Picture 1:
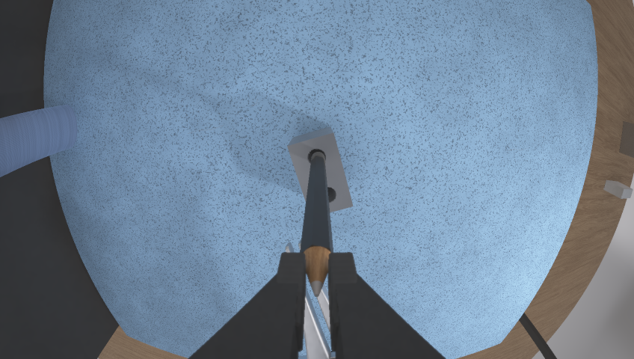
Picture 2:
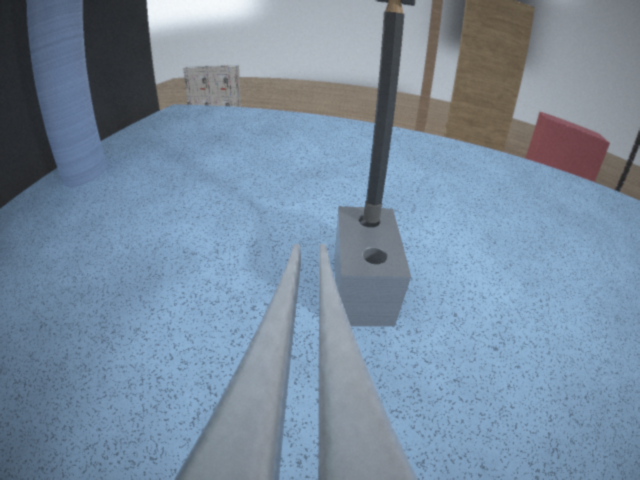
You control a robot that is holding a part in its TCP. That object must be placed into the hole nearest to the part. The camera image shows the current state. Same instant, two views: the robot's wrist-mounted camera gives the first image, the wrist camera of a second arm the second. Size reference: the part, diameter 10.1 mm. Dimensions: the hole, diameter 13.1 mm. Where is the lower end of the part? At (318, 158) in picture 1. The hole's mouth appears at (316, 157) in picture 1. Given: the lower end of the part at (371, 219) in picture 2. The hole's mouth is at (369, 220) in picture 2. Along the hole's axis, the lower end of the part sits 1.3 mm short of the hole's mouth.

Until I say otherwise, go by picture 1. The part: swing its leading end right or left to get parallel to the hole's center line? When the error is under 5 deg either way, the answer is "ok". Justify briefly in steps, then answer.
Leading end at (318, 158)
50 mm back along its center line: (317, 180)
If it were straight, that would be at (318, 180)
The difference has a component of 0.7 px left
At about 1.86 px/mm, that's 0.7 / 1.86 = 0.4 mm
Its rear end leans asin(0.4 / 50) = 0° that way
=> ok
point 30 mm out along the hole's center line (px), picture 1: (316, 168)
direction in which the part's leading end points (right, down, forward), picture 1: [0.01, -0.32, 0.95]
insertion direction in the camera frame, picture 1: [0.00, -0.32, 0.95]
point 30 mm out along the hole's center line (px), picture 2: (375, 177)
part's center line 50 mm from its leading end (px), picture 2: (381, 142)
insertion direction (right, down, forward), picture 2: [-0.03, 0.77, 0.63]
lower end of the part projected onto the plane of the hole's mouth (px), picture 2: (371, 221)
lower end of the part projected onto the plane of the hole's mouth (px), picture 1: (318, 157)

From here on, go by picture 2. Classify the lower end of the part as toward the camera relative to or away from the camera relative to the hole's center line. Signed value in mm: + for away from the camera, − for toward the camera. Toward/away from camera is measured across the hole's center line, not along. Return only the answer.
-0.2
